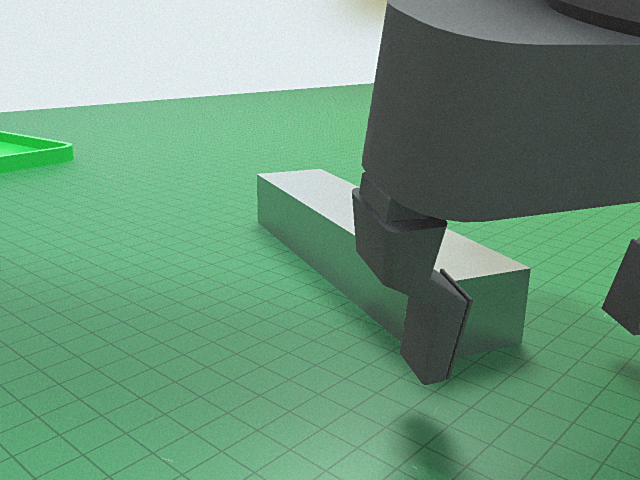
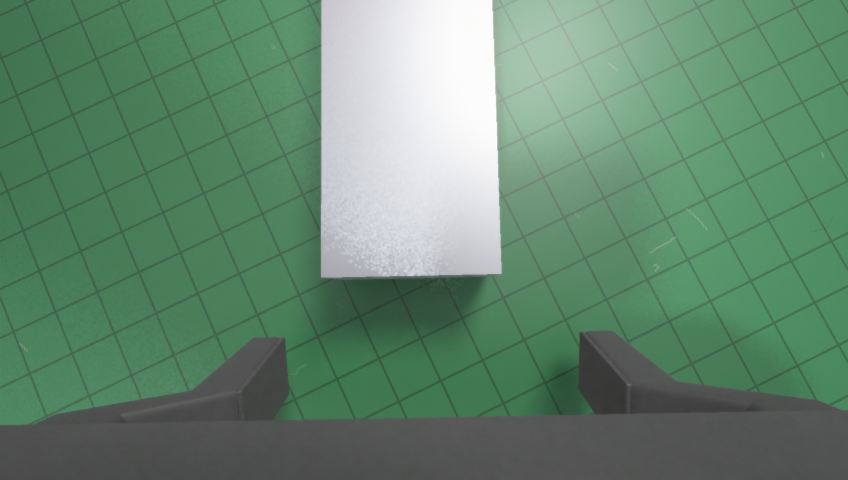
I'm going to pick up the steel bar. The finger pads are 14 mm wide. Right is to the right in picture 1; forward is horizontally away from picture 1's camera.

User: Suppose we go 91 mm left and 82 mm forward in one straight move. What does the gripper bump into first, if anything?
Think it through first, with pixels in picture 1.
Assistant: Path of the gripper's tip: (532, 340) to (250, 248)
Height above the table: 13 mm to 13 mm
After 46 mm, a finger hits the steel bar at (480, 244).
Answer: The steel bar
